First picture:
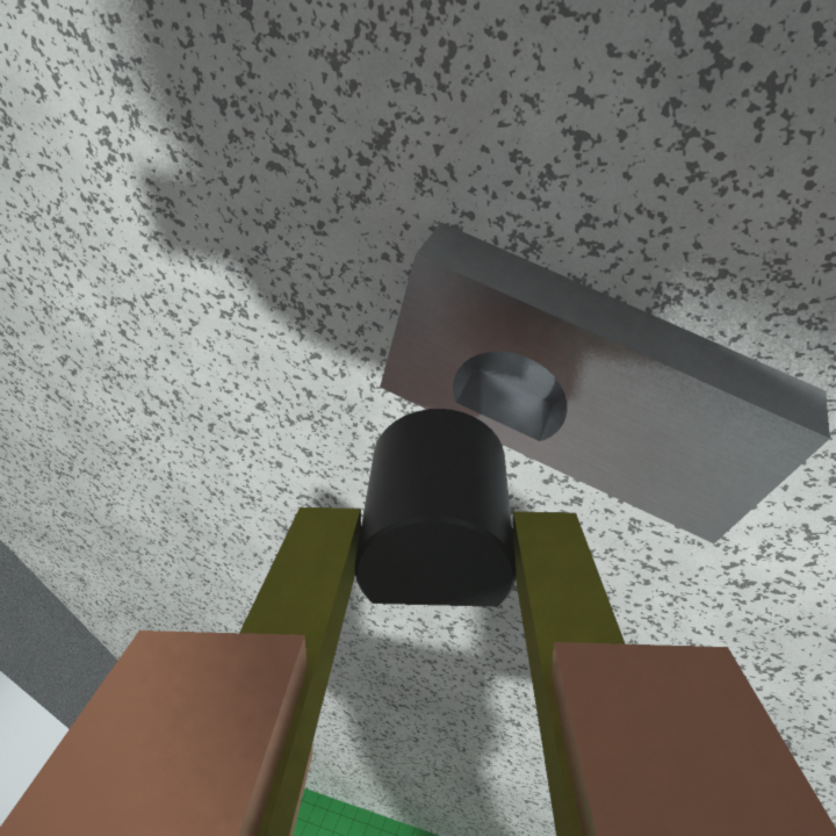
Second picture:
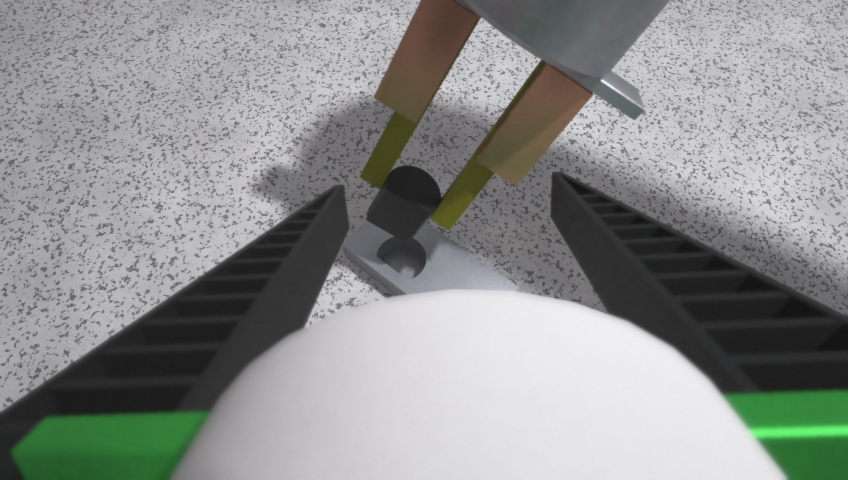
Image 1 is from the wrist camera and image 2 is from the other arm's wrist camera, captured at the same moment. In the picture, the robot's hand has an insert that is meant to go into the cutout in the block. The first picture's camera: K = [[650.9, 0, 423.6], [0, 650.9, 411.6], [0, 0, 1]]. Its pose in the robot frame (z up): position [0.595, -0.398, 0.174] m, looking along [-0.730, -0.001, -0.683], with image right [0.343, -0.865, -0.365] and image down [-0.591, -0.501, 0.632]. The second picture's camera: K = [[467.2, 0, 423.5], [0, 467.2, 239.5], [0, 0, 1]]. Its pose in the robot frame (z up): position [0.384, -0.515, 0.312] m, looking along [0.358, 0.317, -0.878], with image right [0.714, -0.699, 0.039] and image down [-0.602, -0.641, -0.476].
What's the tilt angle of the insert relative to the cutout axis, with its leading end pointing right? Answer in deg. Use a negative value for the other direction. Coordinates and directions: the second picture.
-21

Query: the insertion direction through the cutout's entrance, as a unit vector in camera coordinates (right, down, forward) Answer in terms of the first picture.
[0.37, -0.63, 0.68]

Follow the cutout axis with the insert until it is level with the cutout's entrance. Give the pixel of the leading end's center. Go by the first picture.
[480, 379]

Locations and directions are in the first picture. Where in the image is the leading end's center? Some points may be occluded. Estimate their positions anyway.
[439, 460]

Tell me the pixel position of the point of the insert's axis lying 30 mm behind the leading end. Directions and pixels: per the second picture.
[410, 195]

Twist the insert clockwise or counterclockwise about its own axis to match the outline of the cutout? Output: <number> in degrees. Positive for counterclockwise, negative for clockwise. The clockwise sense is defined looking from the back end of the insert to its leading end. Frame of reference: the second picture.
-17

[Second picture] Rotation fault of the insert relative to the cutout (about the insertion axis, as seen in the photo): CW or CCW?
CCW

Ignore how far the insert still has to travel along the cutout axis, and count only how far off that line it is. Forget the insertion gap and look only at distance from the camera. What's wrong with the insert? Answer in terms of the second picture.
Too far from the camera.

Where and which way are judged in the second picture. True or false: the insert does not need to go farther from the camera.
True

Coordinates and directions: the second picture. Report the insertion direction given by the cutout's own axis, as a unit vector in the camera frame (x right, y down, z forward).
[-0.04, 0.48, 0.88]

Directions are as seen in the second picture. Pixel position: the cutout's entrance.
[401, 257]

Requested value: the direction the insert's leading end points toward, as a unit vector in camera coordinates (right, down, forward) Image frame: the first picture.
[0.04, -0.57, 0.82]

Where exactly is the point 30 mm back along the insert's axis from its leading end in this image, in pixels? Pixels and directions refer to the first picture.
[435, 554]

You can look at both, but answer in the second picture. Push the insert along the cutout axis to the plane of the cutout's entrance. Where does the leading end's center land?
[393, 246]

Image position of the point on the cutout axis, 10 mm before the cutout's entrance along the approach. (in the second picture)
[401, 250]

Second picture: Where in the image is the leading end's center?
[392, 221]

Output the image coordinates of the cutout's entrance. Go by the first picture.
[508, 400]

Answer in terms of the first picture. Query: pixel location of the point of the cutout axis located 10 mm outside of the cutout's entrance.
[498, 423]
